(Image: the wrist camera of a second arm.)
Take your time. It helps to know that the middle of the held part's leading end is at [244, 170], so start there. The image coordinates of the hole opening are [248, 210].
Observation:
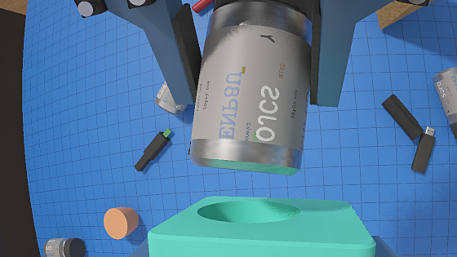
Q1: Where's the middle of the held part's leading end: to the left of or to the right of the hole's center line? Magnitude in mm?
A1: left, 1.4 mm
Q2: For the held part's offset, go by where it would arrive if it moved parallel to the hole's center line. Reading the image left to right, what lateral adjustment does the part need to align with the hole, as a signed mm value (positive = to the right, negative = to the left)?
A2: +1.4 mm
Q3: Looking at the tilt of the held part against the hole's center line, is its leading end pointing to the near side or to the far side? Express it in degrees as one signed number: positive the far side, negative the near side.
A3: -6
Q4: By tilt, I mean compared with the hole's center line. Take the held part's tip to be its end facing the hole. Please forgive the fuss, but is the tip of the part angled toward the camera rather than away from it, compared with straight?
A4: Yes
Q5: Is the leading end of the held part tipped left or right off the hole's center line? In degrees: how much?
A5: left, 6°
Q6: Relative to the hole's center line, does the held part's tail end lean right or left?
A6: right
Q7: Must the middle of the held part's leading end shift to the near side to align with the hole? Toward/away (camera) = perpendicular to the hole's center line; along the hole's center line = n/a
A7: no
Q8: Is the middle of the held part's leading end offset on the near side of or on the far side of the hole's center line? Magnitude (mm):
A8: near side, 8.8 mm
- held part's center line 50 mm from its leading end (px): [263, 12]
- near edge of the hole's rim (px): [249, 222]
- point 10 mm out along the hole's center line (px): [249, 179]
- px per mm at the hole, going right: 3.1
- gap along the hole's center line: 13.5 mm
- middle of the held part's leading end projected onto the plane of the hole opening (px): [244, 216]
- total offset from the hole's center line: 8.9 mm
